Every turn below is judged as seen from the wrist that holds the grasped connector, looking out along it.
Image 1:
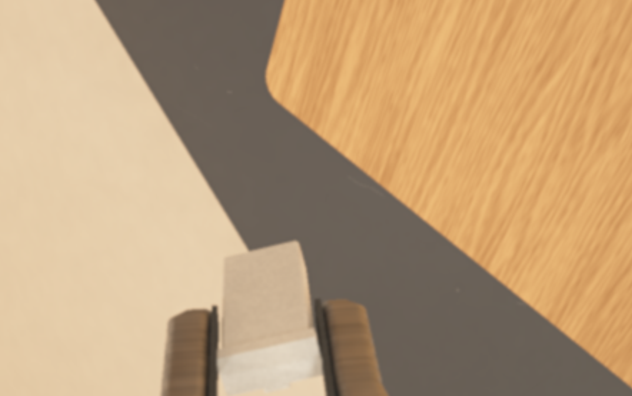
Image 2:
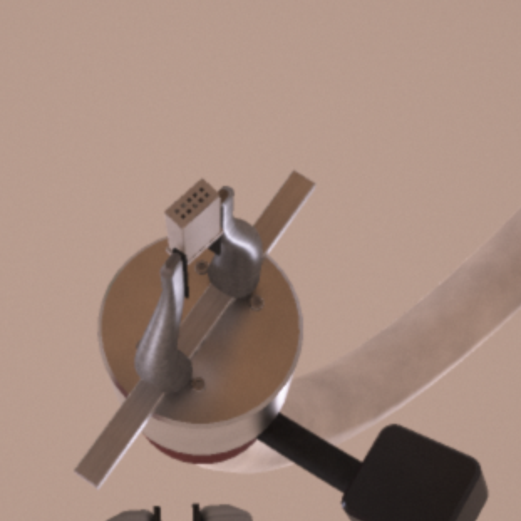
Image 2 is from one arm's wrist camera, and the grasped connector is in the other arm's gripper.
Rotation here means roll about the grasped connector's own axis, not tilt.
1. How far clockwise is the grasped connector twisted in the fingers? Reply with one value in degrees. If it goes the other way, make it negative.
-11
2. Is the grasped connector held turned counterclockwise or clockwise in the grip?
Counterclockwise
